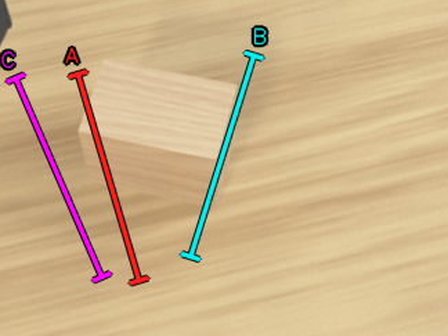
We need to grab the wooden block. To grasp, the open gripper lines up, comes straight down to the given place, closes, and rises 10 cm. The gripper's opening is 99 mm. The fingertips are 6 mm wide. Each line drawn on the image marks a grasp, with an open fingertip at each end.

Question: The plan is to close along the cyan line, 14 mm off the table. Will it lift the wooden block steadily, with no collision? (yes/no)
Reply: yes
